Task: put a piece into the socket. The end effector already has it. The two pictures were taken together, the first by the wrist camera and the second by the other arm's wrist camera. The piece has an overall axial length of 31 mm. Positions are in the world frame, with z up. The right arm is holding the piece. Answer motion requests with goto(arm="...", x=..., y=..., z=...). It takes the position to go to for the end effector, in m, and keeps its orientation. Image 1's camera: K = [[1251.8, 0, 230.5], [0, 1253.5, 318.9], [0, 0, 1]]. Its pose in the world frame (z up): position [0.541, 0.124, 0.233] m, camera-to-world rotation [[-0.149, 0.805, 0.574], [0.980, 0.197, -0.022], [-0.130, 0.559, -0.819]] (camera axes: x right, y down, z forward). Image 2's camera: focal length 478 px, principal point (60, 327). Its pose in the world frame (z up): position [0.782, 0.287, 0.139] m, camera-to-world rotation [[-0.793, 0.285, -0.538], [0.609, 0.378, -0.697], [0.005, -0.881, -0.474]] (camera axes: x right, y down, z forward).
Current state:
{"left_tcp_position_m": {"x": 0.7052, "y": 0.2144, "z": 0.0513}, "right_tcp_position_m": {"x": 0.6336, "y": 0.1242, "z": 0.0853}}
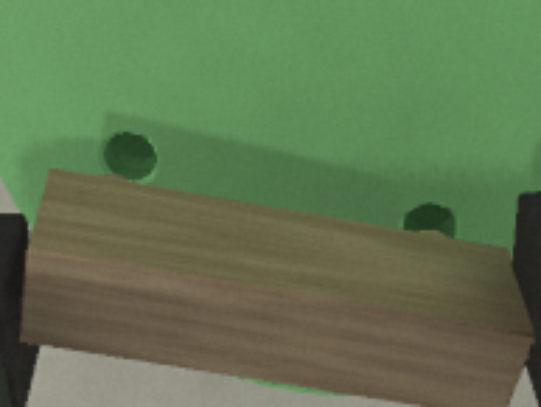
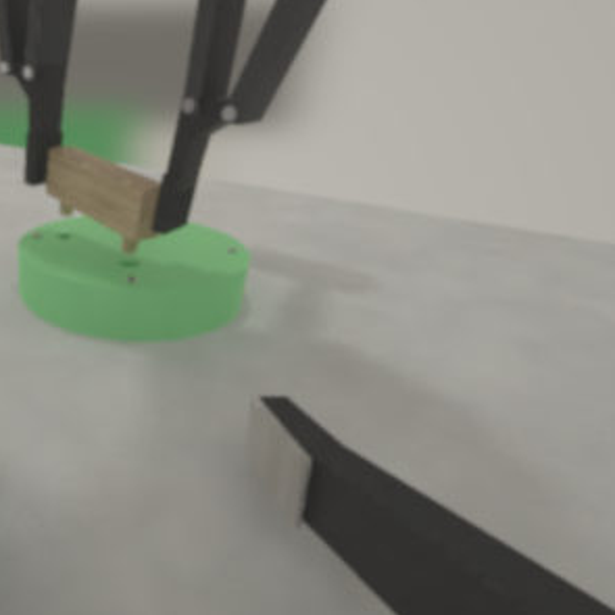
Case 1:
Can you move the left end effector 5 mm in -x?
goto(arm="left", x=0.7002, y=0.2144, z=0.0513)
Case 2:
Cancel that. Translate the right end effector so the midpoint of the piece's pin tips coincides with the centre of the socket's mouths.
goto(arm="right", x=0.6336, y=0.1246, z=0.0769)
